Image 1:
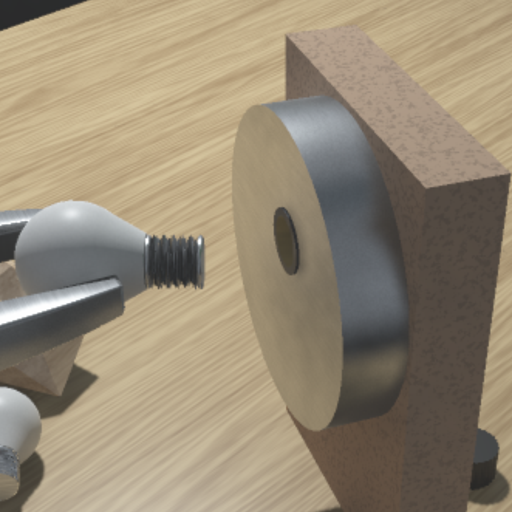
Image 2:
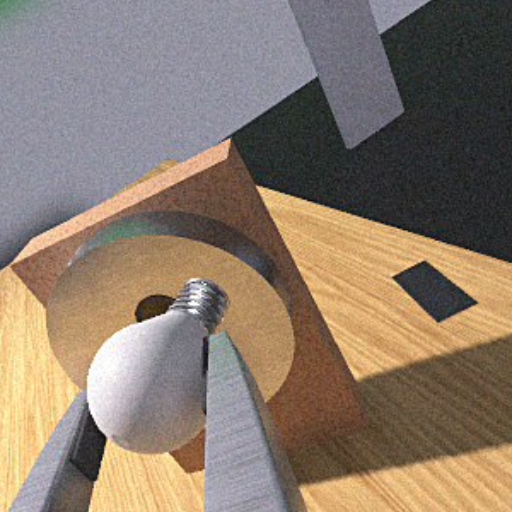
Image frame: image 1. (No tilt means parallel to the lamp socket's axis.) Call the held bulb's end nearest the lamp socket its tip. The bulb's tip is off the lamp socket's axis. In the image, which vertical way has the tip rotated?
Down
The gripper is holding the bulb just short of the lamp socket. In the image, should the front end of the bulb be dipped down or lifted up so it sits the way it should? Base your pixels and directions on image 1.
up
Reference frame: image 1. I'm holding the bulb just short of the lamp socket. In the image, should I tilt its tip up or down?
Up
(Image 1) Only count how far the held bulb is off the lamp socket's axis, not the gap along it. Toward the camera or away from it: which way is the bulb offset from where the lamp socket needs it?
Toward
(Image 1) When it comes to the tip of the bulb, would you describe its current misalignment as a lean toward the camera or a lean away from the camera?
Toward
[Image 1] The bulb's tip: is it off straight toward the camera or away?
Toward, by 17°.
